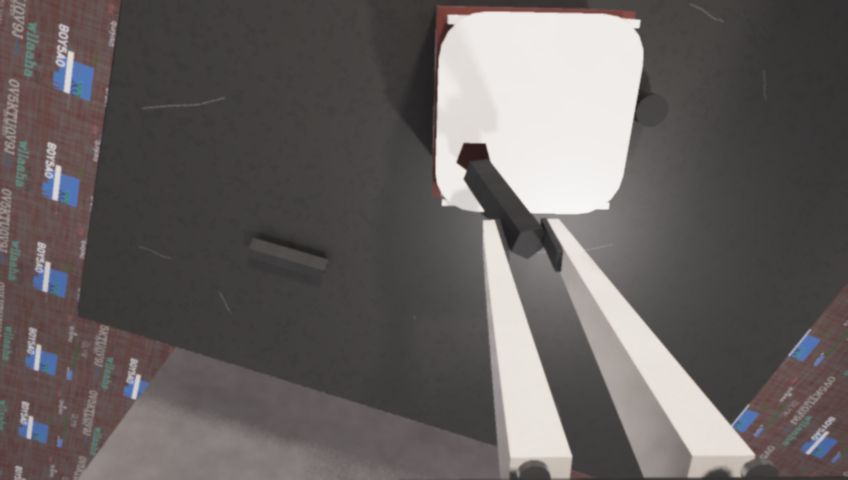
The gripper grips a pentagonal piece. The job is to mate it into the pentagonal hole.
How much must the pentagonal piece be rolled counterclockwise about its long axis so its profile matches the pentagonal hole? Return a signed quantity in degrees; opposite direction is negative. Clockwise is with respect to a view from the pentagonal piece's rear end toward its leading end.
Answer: -3
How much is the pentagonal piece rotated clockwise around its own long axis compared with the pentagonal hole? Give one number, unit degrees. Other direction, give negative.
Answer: -3
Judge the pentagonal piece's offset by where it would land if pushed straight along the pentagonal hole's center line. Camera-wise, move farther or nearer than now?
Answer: Nearer
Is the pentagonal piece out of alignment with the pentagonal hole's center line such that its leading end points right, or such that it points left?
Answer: left
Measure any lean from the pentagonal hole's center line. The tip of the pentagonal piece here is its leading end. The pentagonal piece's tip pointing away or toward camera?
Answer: toward
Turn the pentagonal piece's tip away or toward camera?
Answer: away
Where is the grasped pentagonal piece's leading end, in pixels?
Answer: [478, 172]
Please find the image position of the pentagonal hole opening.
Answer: [473, 158]
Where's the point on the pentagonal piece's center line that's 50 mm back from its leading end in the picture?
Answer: [527, 240]
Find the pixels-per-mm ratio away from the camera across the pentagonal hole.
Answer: 2.1
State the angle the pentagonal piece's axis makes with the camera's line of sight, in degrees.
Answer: 37 degrees
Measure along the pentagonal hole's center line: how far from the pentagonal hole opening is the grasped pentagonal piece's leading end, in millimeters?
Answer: 13.3 mm
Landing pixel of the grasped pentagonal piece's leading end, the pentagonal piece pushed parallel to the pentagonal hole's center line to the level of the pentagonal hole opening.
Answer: [476, 163]
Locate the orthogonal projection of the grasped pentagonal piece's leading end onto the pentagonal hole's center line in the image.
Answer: [476, 166]
